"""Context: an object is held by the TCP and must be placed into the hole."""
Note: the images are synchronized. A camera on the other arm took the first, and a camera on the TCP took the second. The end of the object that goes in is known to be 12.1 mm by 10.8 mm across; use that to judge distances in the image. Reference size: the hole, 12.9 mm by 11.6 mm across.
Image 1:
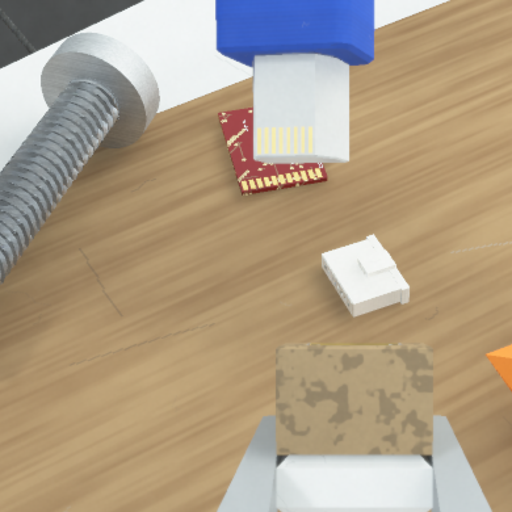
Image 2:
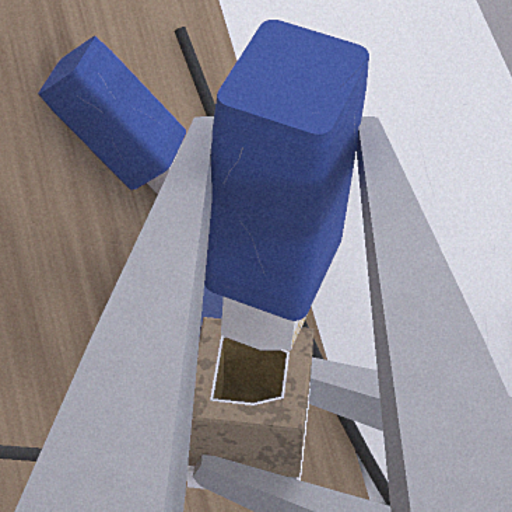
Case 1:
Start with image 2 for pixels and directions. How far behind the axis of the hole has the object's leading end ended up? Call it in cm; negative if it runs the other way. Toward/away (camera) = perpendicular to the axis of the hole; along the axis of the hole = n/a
-0.83
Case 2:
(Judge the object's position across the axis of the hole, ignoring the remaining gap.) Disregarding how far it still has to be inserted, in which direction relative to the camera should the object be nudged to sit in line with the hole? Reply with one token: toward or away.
away
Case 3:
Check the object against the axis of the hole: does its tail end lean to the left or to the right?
right
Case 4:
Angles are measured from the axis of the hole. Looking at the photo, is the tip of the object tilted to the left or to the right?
To the left.
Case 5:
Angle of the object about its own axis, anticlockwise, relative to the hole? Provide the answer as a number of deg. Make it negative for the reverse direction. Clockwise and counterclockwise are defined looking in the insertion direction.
-15
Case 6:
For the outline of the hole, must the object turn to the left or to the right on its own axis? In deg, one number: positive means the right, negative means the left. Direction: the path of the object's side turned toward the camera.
15
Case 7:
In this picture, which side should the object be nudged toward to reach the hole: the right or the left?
It should be nudged toward the left.
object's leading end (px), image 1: [296, 160]
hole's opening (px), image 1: [354, 344]
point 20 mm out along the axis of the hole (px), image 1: [354, 204]
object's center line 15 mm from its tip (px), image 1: [296, 50]
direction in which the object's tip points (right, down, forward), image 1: [0.00, 0.99, 0.11]
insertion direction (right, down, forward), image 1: [0.00, 1.00, 0.06]
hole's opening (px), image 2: [251, 371]
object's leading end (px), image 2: [267, 318]
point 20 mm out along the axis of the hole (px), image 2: [252, 298]
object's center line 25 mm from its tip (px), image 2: [279, 211]
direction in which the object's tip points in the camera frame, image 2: [-0.07, 0.73, 0.68]
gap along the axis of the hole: 2.58 cm
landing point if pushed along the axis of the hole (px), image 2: [265, 412]
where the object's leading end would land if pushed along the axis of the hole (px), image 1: [297, 345]
